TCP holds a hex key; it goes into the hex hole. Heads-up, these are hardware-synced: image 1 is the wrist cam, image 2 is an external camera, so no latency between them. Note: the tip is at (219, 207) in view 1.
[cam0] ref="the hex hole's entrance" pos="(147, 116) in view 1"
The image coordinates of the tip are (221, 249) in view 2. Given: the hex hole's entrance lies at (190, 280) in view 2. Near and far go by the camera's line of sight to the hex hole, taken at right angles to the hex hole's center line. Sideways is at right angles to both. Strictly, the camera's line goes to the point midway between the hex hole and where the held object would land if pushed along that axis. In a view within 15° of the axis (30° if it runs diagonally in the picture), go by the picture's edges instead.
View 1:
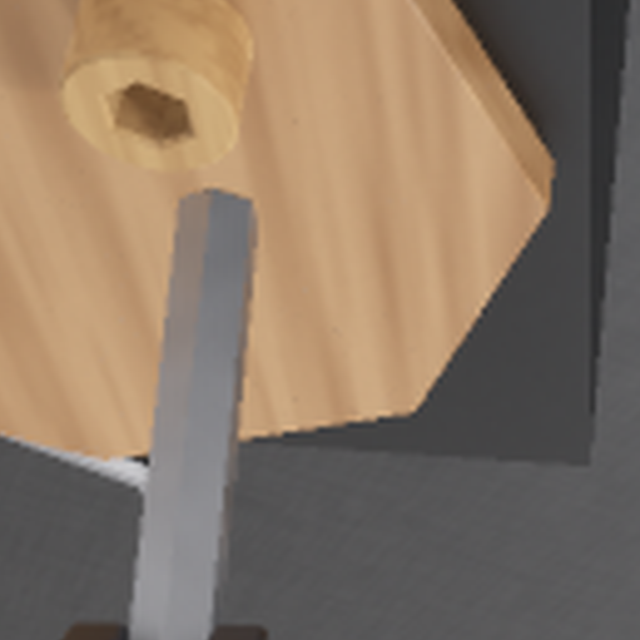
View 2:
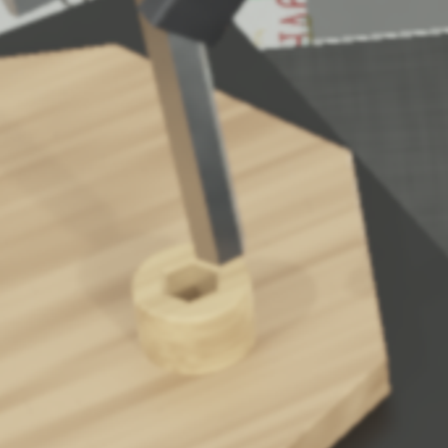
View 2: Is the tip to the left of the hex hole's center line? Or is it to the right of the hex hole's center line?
right

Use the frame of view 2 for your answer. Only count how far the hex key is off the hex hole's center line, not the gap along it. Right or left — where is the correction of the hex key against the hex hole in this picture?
Left

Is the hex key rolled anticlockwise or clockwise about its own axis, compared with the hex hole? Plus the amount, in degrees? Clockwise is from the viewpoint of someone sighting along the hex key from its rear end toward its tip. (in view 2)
0°

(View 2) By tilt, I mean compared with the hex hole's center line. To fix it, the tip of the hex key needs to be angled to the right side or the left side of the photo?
It needs to be angled to the left side.

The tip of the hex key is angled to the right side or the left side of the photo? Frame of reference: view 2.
It is angled to the right side.

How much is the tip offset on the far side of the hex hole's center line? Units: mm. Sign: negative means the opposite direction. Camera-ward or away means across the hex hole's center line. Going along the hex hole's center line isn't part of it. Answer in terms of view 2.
-7

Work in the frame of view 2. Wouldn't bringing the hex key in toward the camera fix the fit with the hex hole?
No

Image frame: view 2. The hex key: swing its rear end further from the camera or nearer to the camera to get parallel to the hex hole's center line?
further
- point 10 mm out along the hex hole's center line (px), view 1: (128, 206)
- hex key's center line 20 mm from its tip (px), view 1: (197, 414)
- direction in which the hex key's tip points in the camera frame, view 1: [0.00, -0.94, 0.35]
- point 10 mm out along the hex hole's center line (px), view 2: (182, 221)
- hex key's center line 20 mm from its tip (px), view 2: (196, 137)
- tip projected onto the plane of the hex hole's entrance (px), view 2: (229, 310)
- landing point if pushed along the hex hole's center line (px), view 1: (237, 112)

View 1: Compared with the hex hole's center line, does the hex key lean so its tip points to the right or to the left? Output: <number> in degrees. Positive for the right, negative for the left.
-4

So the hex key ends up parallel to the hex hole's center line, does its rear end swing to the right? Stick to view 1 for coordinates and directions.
no
